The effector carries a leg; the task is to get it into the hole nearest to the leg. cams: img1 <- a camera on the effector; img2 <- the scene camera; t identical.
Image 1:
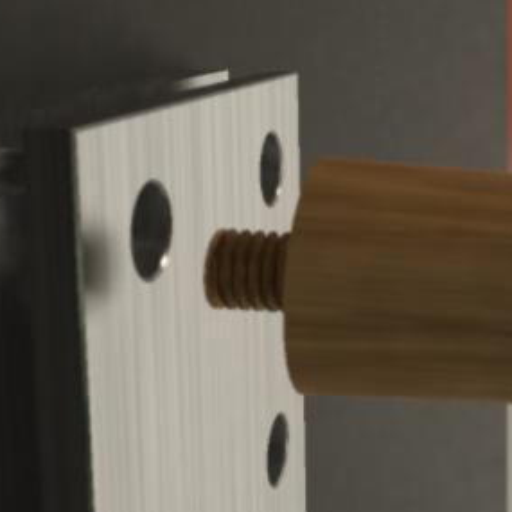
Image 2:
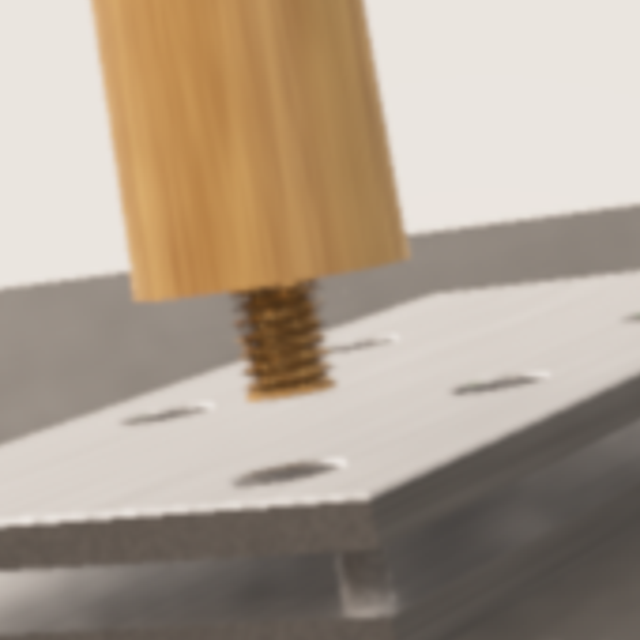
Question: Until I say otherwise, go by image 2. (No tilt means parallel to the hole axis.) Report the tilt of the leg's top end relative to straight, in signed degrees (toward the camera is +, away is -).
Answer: -2°
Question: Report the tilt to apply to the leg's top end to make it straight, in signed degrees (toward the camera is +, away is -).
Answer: +2°
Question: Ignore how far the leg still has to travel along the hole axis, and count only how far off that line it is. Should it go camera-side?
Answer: Yes.
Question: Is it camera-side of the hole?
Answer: No.
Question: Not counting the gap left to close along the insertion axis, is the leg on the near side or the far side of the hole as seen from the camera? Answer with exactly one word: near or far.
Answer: far
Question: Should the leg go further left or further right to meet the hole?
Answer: left
